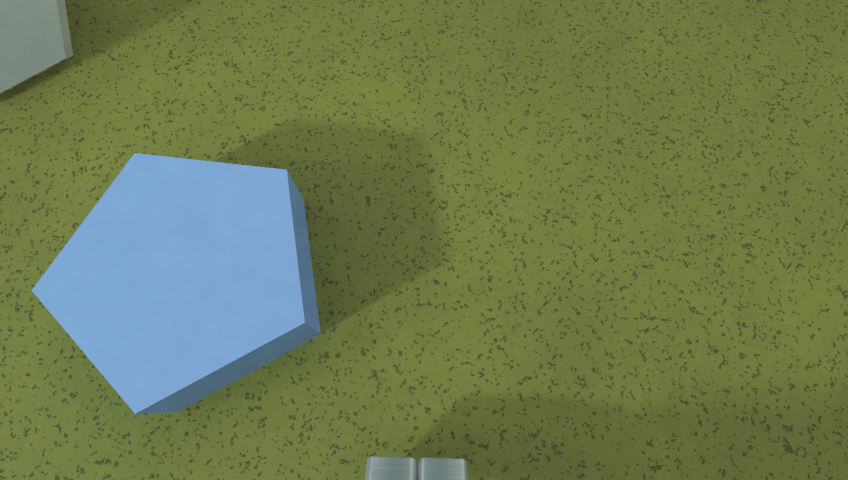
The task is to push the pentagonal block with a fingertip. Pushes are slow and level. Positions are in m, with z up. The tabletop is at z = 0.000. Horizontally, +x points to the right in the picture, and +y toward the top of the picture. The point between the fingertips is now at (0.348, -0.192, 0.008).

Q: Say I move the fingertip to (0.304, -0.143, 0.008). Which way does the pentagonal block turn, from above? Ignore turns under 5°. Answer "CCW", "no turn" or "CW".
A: CCW

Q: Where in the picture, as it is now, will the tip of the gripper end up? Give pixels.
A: (251, 268)

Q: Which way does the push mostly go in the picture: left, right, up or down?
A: up

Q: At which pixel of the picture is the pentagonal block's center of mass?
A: (197, 273)

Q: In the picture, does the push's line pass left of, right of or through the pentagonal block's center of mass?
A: Right of it
